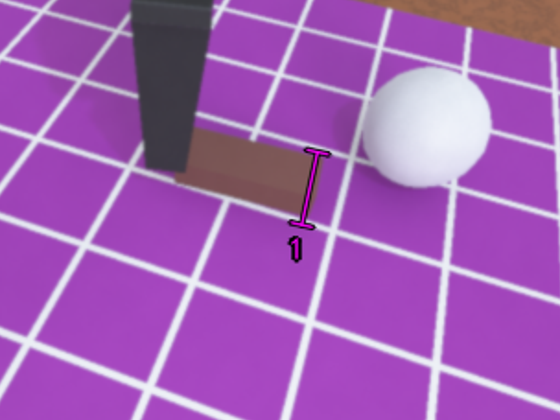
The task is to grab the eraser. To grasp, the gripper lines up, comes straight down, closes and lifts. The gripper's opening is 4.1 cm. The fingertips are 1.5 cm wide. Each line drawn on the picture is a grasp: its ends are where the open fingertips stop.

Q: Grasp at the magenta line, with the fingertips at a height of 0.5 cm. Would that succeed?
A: Yes
